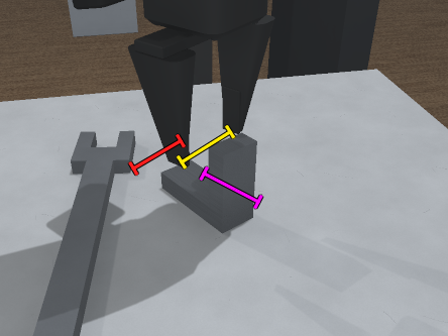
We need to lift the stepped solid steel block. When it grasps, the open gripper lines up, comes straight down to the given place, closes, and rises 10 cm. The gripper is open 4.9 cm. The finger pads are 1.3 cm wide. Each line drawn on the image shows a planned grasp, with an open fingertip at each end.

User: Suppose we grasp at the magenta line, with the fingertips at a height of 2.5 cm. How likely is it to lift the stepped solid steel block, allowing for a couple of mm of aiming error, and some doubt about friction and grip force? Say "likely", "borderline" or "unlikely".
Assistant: likely
